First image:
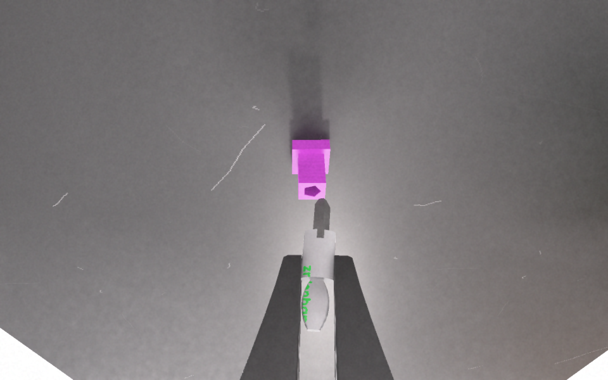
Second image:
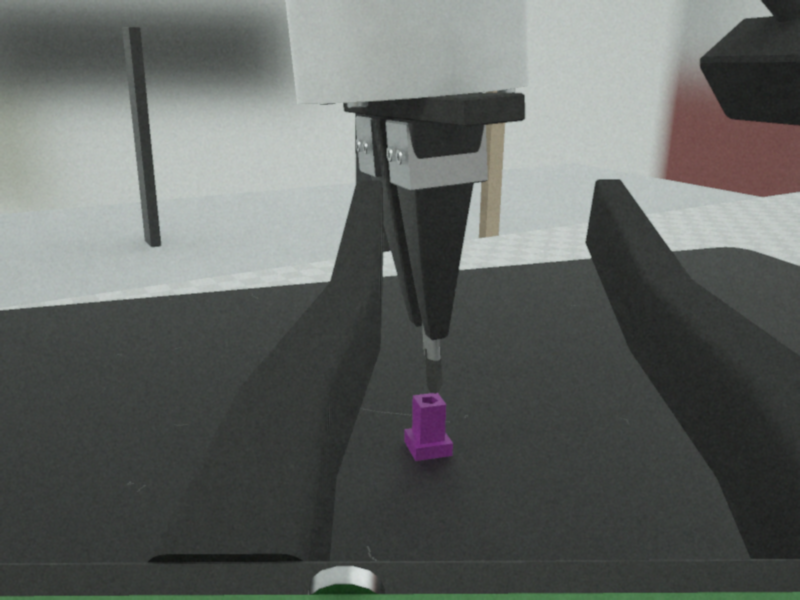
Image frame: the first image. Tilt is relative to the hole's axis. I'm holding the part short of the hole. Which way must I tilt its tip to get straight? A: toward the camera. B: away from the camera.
B
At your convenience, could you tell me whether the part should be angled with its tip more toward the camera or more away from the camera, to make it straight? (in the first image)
Away
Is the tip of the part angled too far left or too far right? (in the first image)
Too far right
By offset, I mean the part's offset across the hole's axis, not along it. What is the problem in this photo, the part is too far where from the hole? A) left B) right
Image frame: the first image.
B
